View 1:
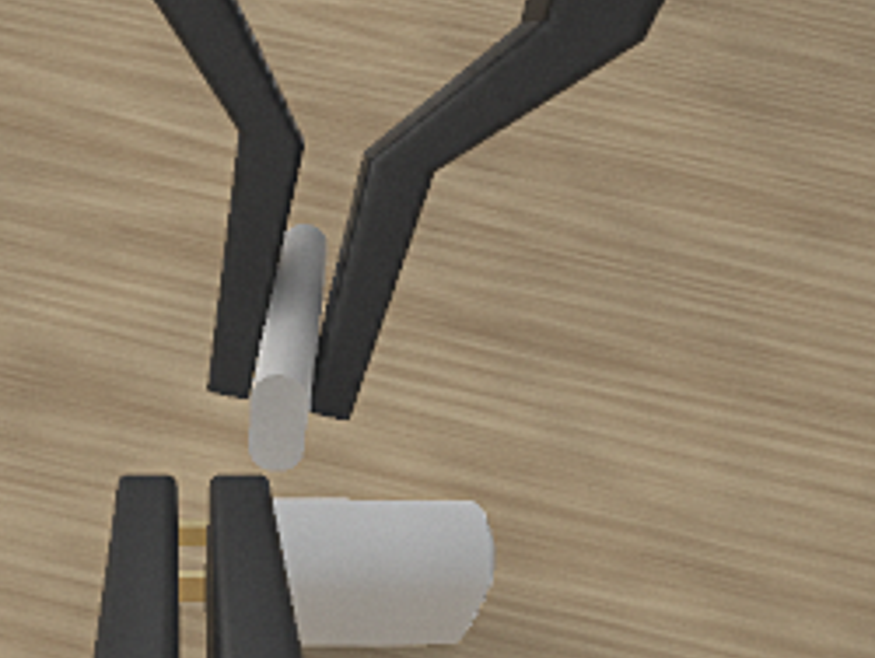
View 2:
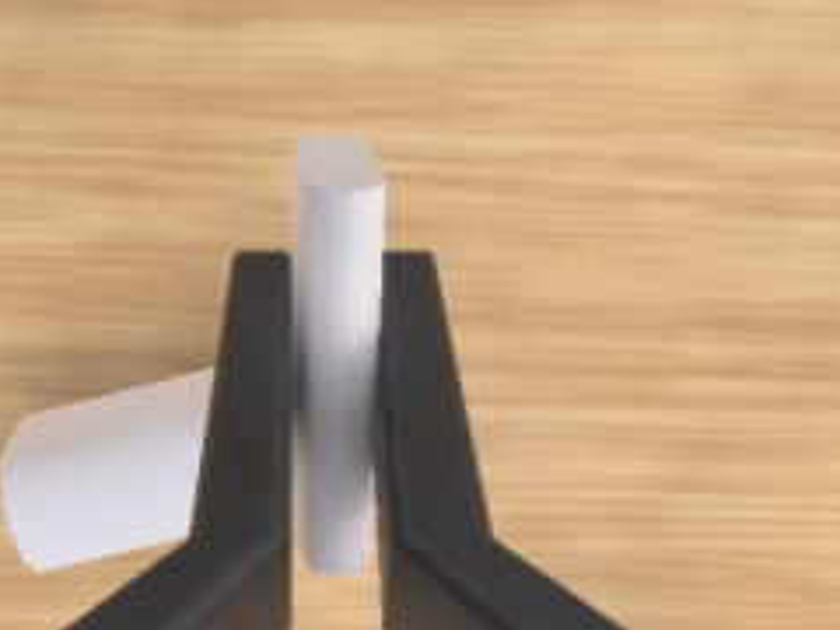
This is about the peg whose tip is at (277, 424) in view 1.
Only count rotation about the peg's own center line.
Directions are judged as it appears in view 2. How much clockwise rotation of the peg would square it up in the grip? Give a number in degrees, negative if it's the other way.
+9
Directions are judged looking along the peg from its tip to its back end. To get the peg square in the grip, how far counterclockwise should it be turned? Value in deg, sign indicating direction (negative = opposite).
-9
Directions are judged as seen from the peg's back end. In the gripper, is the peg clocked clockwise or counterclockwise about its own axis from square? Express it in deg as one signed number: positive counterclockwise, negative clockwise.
-9
